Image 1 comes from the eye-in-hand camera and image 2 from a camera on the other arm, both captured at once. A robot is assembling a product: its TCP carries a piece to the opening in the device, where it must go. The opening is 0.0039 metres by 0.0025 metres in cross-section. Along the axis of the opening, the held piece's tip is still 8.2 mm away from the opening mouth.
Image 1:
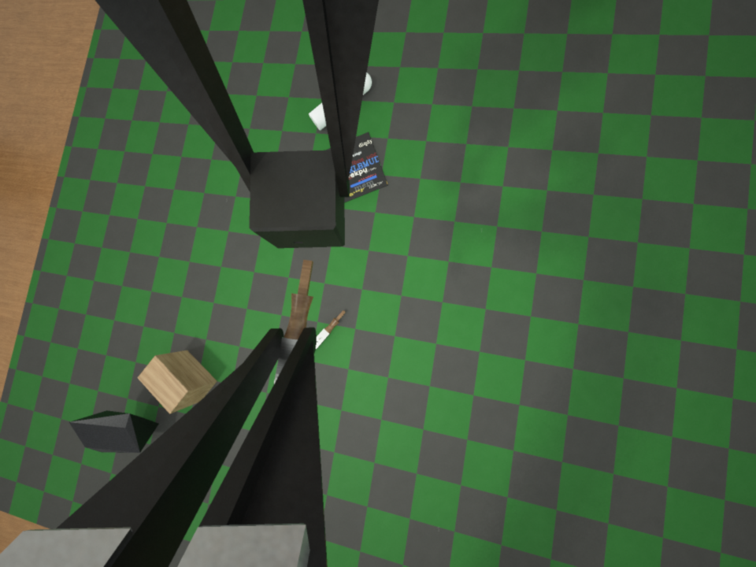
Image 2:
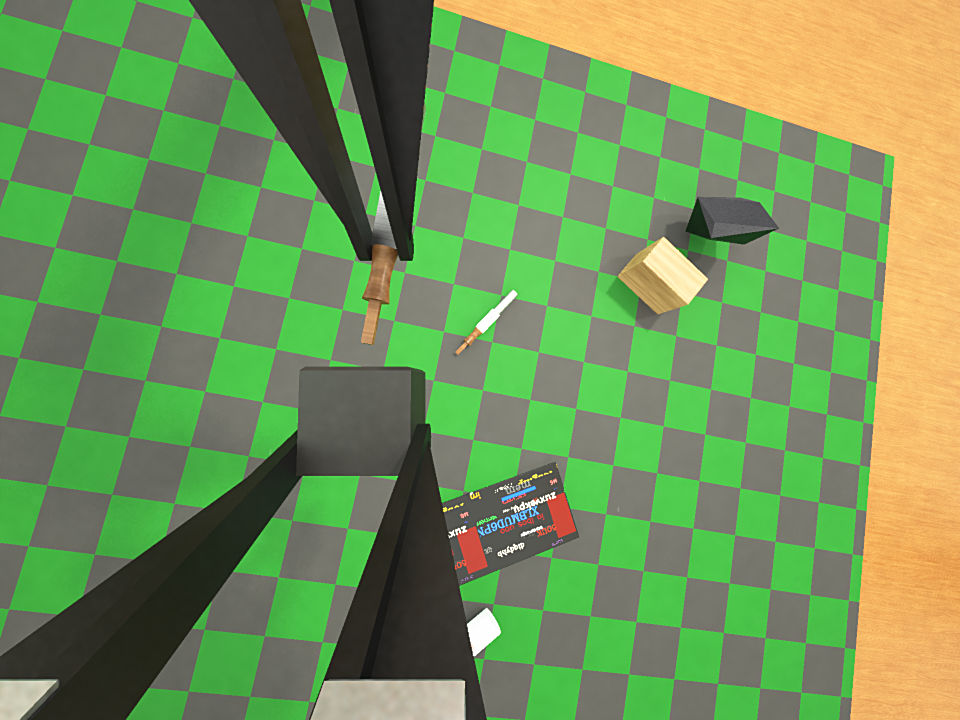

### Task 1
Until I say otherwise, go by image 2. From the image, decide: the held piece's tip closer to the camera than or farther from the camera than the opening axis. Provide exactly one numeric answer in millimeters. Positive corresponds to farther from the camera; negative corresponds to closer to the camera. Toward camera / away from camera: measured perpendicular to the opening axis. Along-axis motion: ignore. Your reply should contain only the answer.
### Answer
0
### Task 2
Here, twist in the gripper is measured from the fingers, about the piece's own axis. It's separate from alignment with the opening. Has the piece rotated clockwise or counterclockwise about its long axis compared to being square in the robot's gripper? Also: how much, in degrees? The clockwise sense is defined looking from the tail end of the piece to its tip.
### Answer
Can't tell exactly from this view: probably between 17.0° clockwise and 23.0° counterclockwise. A closer look or another angle would help.
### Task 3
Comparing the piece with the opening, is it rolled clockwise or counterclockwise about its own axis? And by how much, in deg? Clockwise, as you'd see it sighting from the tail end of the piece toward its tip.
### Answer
Hard to tell from this view: probably between 13.0° clockwise and 27.0° counterclockwise. A closer look or another angle would help.
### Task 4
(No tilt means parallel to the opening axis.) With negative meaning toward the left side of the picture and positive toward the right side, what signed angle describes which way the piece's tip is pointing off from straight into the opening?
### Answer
-9.5°
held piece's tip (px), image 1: (308, 260)
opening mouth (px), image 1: (298, 242)
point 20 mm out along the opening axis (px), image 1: (298, 289)
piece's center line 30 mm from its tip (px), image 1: (296, 333)
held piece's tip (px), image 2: (367, 343)
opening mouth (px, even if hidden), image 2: (382, 369)
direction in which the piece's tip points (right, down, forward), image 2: [-0.17, 0.98, -0.08]
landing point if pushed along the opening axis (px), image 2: (366, 368)
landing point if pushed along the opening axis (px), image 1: (308, 241)
